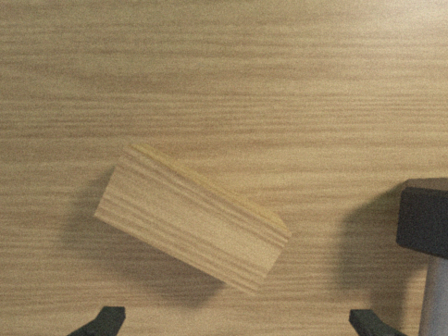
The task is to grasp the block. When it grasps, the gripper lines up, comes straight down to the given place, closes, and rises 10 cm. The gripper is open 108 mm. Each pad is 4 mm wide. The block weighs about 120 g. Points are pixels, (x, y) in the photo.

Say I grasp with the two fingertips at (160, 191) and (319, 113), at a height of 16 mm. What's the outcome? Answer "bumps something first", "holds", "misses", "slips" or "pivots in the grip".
bumps something first
